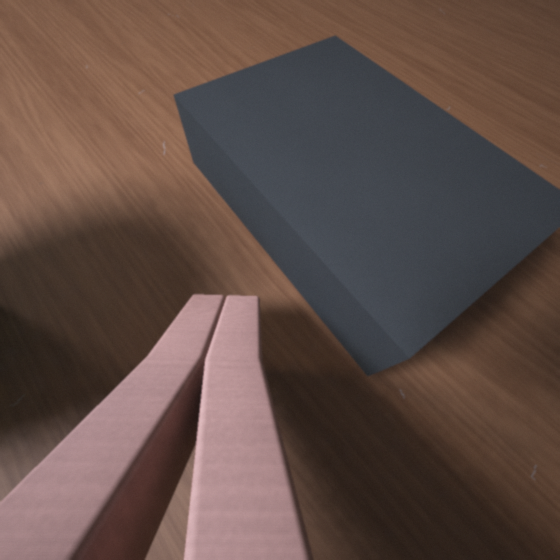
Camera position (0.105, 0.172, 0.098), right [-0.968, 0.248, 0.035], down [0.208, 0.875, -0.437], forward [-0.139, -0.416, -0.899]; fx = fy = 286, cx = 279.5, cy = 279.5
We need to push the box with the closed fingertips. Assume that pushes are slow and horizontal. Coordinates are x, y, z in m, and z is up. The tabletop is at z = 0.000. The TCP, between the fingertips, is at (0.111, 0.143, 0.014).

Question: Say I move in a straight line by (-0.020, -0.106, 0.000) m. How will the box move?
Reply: It slides, and turns clockwise by about 25° (seen from above).

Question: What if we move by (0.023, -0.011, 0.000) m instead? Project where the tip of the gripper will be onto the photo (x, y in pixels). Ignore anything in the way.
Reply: (147, 303)

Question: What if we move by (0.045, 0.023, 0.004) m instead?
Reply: (53, 448)

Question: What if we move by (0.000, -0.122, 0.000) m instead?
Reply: (183, 83)
